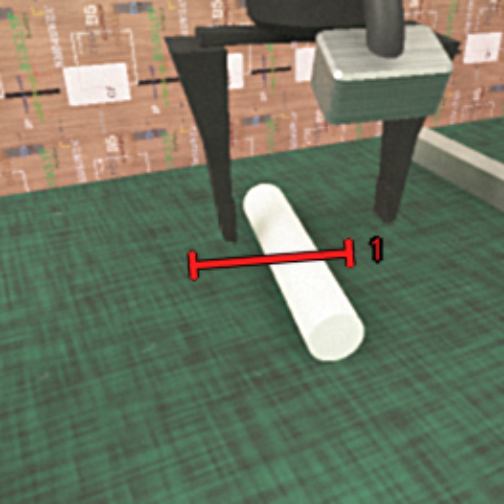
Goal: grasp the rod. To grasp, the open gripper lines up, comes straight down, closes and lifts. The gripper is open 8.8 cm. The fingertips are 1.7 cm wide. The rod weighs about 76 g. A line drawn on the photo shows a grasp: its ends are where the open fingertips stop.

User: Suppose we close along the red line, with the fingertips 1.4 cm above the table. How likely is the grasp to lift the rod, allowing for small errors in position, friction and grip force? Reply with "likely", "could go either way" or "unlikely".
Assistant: likely
